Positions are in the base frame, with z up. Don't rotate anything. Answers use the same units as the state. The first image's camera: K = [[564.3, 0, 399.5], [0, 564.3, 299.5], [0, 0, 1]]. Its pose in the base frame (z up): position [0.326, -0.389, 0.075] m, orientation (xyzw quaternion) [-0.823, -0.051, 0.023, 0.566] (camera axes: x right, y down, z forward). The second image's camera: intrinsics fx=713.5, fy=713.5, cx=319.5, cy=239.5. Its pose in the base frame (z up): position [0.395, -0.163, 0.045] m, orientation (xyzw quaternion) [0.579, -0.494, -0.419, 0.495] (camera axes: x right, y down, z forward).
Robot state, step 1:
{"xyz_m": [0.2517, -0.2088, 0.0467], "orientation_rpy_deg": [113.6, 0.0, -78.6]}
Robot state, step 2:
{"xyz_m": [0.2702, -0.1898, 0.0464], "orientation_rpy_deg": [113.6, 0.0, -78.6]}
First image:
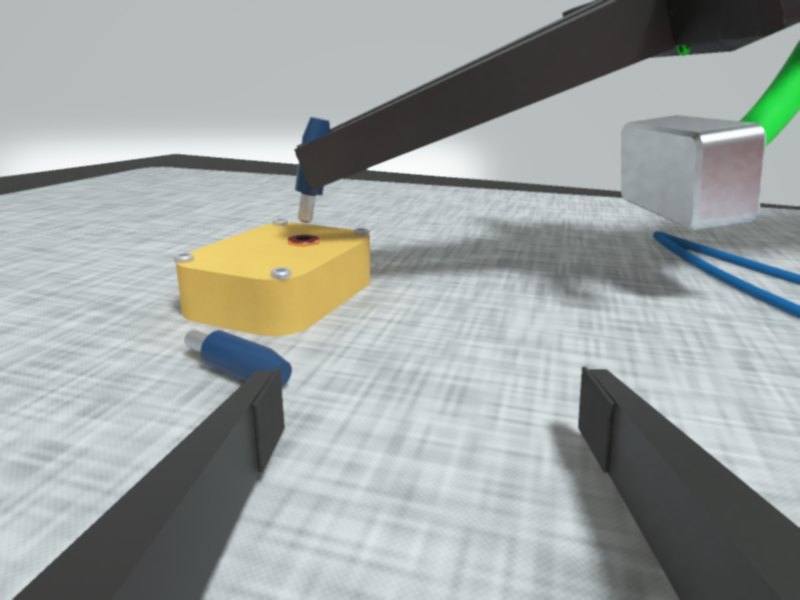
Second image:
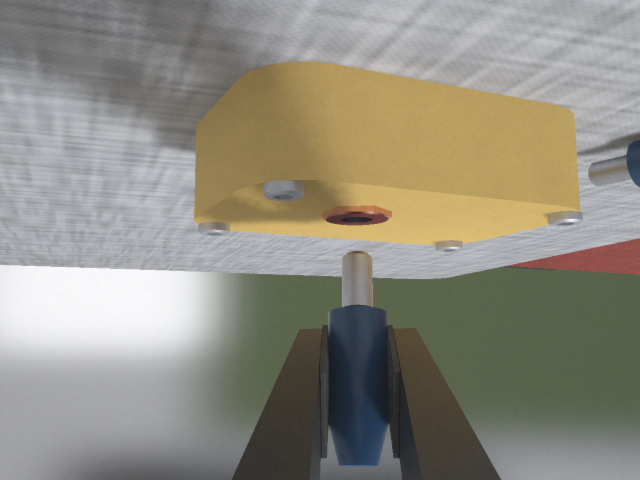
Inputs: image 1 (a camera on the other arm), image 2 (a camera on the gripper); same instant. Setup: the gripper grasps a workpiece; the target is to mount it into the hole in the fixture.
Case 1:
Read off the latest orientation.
[113.6, 0.0, -78.6]
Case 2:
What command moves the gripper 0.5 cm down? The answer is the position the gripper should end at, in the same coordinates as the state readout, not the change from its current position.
[0.2702, -0.1898, 0.0414]
